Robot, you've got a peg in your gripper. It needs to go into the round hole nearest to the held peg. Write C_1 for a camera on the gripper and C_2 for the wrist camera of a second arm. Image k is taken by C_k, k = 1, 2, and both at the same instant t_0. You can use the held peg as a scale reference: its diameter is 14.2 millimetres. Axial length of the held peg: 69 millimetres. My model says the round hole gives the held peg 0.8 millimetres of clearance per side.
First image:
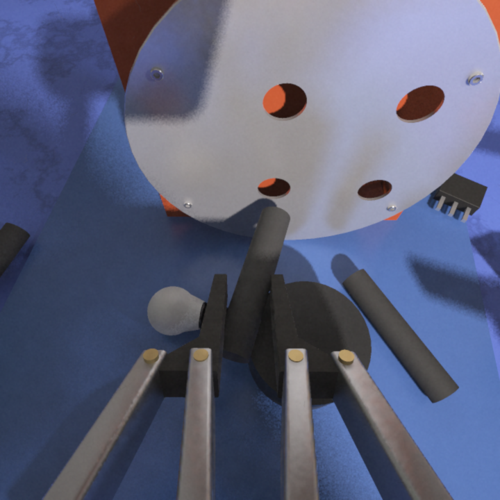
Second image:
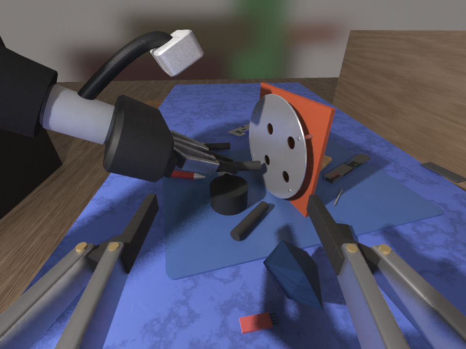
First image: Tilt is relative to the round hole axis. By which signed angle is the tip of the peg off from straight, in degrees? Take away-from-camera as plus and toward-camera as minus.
+3°
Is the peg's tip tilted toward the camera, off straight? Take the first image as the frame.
No.
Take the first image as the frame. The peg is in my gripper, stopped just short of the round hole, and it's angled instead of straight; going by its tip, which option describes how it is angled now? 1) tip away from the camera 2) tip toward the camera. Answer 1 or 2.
1
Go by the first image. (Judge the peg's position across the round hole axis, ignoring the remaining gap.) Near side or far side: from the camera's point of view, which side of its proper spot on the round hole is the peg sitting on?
Far side
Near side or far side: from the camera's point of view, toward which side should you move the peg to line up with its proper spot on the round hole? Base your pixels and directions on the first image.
Near side
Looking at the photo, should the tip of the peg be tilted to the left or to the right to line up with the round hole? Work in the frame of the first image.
To the left.
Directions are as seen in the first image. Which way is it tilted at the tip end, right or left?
right
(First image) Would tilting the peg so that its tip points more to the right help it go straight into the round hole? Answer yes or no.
no
